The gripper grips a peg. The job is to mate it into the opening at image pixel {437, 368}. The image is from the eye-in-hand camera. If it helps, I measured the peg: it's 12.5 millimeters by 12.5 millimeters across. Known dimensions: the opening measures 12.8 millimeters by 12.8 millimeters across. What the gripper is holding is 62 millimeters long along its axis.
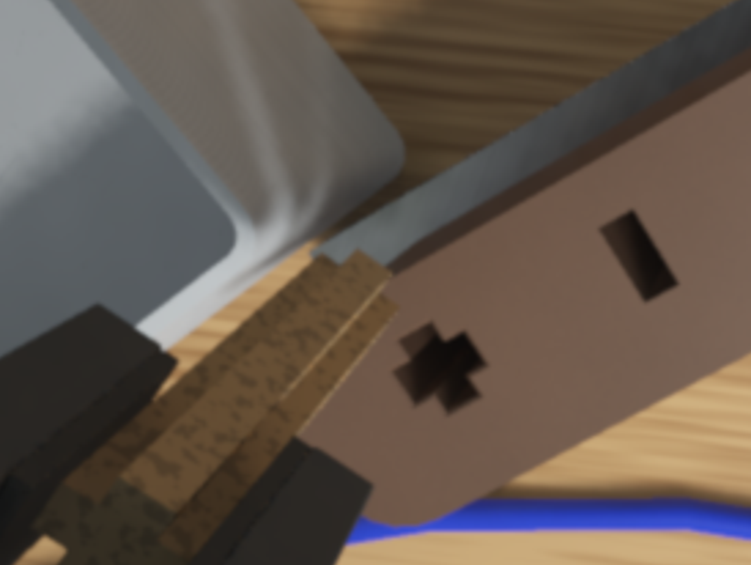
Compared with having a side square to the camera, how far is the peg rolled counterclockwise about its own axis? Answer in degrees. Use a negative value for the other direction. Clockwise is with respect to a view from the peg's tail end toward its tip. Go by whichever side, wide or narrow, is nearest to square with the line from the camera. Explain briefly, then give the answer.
Across its tip, its midline runs from (310, 267) to (389, 321)
Square to the camera, that would run from (313, 263) to (386, 325)
So it's rolled about 7° counterclockwise
Answer: 7
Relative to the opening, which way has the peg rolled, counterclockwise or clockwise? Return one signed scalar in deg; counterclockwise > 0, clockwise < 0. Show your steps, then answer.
Across its tip, its midline runs from (310, 267) to (389, 321)
Matched to the opening, that would run from (322, 256) to (377, 332)
So it's rolled about 21° counterclockwise
Answer: 21
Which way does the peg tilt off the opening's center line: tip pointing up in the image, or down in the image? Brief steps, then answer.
Tip at (350, 294)
50 mm back along its center line: (177, 475)
If it were straight, that would be at (148, 452)
The difference has a component of 23.4 px down in the image
At about 9.8 px/mm, that's 23.4 / 9.8 = 2.4 mm
Its tail end leans asin(2.4 / 50) = 3° that way, so its tip points up in the image
Answer: up
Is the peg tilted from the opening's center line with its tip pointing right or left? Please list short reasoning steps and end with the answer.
Tip at (350, 294)
50 mm back along its center line: (177, 475)
If it were straight, that would be at (148, 452)
The difference has a component of 25.0 px right
At about 10.3 px/mm, that's 25.0 / 10.3 = 2.4 mm
Its tail end leans asin(2.4 / 50) = 3° that way, so its tip points left
Answer: left
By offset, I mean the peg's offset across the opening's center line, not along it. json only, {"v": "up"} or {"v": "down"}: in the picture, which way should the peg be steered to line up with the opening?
{"v": "down"}
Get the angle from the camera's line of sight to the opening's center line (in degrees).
27°
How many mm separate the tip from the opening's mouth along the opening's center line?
8.9 mm
